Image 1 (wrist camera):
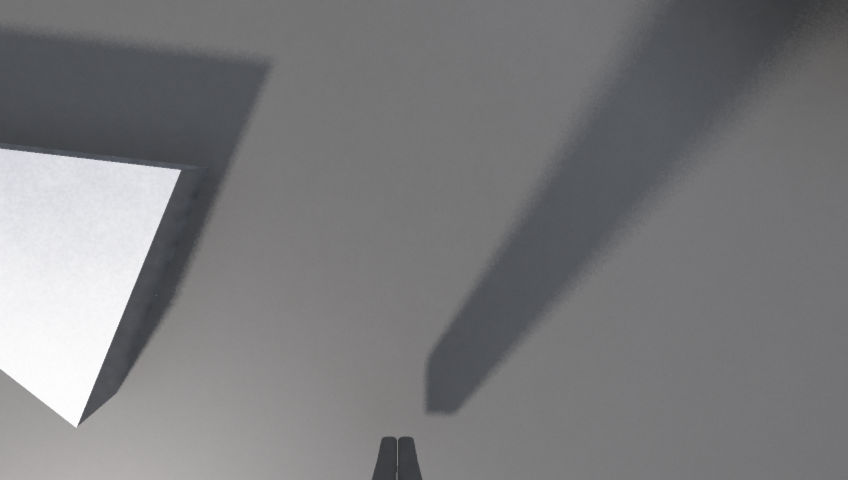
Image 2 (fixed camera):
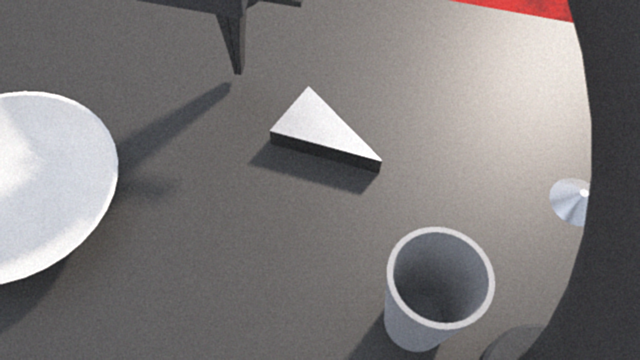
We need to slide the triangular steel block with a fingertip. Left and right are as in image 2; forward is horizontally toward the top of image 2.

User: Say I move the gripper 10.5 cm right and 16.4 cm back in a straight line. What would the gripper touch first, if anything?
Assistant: The triangular steel block
